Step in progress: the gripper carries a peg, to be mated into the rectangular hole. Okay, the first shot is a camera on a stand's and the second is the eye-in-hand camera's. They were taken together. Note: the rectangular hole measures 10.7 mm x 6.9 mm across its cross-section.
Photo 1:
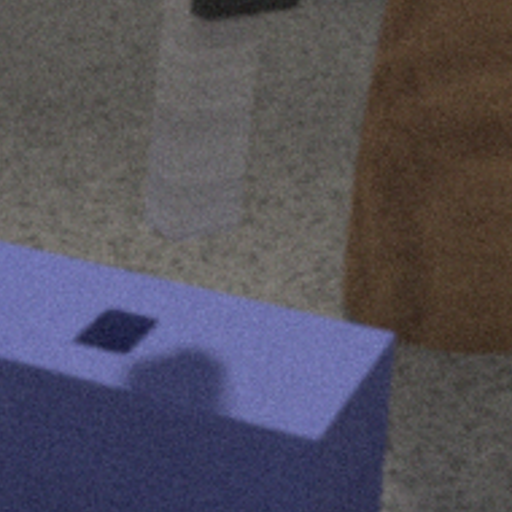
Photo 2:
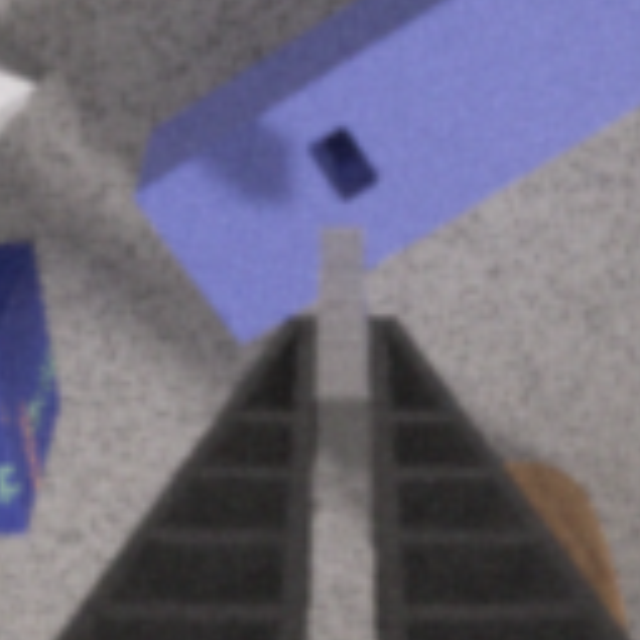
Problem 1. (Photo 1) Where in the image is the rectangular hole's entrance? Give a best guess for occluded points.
(116, 330)
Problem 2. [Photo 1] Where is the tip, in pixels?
(191, 226)
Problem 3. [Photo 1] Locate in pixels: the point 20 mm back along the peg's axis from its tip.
(206, 66)
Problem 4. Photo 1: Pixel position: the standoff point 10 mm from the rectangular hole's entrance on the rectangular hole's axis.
(120, 251)
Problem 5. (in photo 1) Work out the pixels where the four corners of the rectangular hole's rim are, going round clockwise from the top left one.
(70, 341), (108, 307), (162, 320), (125, 355)
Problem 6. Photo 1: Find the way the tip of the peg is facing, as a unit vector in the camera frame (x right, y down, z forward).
[-0.06, 0.96, 0.28]
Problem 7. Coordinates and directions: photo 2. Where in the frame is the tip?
(342, 256)
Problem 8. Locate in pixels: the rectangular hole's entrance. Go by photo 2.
(344, 164)
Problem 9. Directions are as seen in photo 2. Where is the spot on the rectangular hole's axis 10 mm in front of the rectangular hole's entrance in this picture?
(348, 189)
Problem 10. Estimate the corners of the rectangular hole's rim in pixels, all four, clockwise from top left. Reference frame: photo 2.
(304, 147), (344, 122), (383, 181), (343, 205)
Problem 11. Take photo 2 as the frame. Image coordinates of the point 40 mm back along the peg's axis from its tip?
(342, 406)
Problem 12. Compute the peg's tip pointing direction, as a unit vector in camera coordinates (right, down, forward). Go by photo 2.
[0.00, -0.37, 0.93]
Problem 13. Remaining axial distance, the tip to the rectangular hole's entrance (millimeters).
11.7 mm
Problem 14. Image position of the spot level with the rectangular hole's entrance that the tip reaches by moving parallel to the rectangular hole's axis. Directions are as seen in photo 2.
(338, 224)
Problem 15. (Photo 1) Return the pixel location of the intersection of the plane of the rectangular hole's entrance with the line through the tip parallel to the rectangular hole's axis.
(186, 317)
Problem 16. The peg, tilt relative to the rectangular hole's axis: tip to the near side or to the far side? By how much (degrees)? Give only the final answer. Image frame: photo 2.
0°
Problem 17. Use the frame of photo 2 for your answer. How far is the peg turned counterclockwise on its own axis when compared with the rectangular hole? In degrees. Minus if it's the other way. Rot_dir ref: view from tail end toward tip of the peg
-32
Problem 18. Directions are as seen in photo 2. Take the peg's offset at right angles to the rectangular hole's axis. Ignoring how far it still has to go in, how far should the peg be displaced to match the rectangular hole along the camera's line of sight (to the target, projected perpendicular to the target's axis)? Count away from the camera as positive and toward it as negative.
-9.1 mm
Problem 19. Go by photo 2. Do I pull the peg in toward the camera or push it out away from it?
Pull it in toward the camera, 9.1 mm.
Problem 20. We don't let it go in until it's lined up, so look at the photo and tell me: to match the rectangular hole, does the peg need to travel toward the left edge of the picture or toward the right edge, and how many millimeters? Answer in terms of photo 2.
Toward the right edge, 2.1 mm
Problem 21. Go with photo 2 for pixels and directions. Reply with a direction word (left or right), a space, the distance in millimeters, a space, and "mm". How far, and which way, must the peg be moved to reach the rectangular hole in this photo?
right 2.1 mm
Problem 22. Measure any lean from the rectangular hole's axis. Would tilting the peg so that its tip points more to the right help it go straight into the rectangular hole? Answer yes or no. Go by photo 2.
no
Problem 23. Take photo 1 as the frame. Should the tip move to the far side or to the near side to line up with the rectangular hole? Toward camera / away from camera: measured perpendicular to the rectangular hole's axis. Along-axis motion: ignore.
near side
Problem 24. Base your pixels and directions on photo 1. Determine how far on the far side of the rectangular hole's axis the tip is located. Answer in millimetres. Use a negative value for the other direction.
4.8
